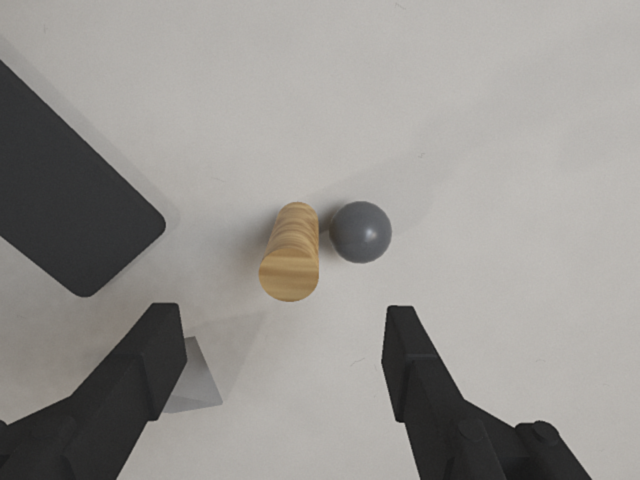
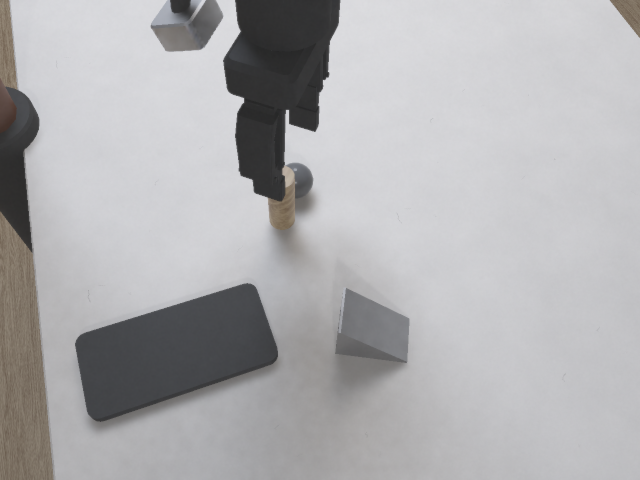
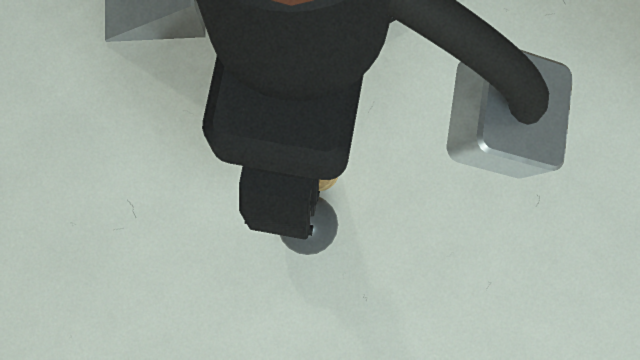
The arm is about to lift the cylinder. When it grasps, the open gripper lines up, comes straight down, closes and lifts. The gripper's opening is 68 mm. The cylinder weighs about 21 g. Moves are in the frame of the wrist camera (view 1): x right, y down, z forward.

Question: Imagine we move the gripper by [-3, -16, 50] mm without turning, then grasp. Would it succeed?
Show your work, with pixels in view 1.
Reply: Open fingertips: [218, 272] and [357, 274]
Their height above the table: 47 mm
Way in: clear.
The fingers overlap it by 23 mm from their tips.
Width at the pads: 24 mm
Once gripped, the pads press on it head-on.
Weight: about 21 g
Center of mass: [294, 243], 7 mm horizontally from the middle of where it's gripped
The pads can hold that.
Answer: Yes

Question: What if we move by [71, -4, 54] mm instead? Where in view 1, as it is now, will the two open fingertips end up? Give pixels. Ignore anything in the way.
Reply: [369, 295] and [504, 297]

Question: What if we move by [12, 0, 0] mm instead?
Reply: [218, 333] and [418, 335]

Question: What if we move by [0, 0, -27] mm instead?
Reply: [143, 361] and [402, 363]

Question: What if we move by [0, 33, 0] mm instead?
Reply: [183, 429] and [383, 430]
